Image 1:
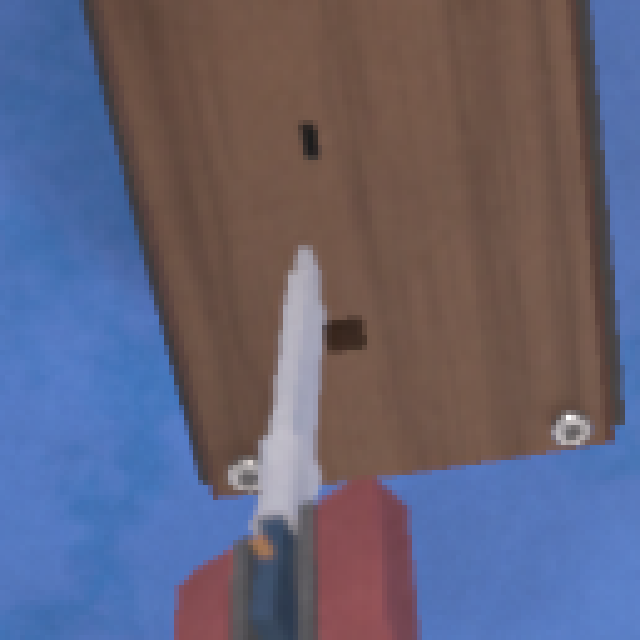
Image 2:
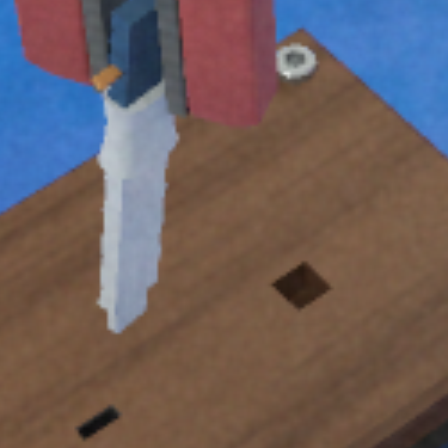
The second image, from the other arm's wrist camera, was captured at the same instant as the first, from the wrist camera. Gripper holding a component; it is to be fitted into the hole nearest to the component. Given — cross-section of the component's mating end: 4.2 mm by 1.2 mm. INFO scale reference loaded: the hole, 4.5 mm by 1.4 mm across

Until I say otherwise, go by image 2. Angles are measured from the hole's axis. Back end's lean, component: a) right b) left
a

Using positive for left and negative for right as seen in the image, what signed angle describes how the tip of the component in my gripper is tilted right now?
6.8°

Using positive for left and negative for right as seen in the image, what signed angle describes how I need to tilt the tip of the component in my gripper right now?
-6.8°

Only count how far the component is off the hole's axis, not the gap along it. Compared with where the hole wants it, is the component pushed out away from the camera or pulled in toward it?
Pushed out

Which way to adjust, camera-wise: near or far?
Near.

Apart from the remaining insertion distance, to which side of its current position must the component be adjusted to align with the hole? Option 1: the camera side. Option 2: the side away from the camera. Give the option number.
1

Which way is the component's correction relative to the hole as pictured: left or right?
Left

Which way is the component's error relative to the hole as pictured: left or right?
Right

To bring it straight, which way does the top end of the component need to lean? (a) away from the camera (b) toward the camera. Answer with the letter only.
a

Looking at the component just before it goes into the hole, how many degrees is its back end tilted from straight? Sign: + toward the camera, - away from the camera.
+2.7°

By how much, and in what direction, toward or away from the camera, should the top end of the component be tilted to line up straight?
2.7° away from the camera

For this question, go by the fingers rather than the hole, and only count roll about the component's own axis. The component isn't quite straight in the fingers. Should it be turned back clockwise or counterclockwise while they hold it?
It should be turned back counterclockwise, 20.4 degrees.
